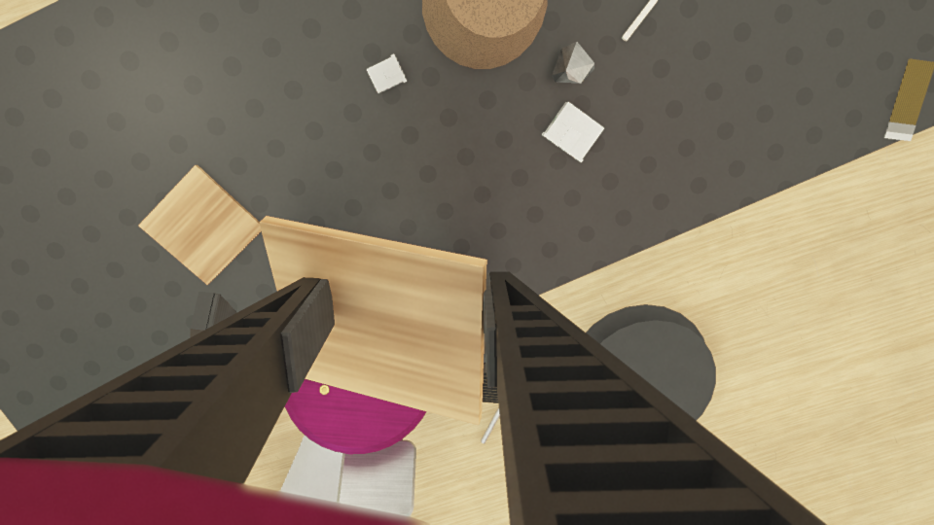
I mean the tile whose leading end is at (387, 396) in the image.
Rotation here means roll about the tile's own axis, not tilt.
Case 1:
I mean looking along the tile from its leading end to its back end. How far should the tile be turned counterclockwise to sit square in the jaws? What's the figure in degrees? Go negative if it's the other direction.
-18
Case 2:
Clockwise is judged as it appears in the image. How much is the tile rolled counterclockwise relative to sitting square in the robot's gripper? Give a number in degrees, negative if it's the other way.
-18
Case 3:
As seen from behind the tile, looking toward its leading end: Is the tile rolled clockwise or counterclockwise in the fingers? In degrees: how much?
clockwise, 18 deg
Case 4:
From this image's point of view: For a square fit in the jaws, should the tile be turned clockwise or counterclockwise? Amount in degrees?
counterclockwise, 18 deg
